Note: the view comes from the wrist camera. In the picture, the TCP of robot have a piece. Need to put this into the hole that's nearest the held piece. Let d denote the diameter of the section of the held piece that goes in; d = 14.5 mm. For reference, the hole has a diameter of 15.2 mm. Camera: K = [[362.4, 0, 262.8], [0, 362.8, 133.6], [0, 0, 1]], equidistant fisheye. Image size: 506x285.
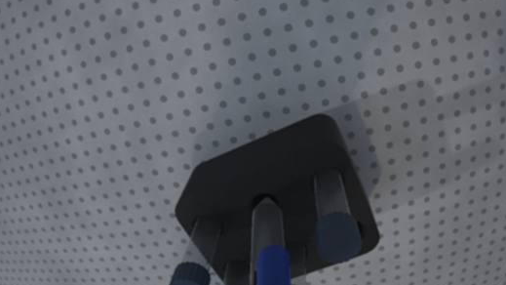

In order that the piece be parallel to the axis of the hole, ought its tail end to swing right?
no
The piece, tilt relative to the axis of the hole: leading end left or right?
left
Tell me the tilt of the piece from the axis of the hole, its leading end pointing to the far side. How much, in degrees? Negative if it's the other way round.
0
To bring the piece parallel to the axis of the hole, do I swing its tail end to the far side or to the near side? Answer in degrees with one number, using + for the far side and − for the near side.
0
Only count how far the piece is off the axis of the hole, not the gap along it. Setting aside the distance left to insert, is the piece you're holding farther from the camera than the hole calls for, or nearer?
Nearer
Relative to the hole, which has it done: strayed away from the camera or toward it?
toward
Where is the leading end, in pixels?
(267, 200)
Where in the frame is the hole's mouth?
(265, 206)
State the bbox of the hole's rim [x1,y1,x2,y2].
[251, 194, 279, 218]
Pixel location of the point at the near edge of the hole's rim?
(266, 194)
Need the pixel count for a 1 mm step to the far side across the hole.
1.5
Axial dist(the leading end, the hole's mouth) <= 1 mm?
yes
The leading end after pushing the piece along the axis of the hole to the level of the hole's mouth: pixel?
(267, 200)
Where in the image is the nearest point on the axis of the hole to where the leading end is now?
(265, 206)
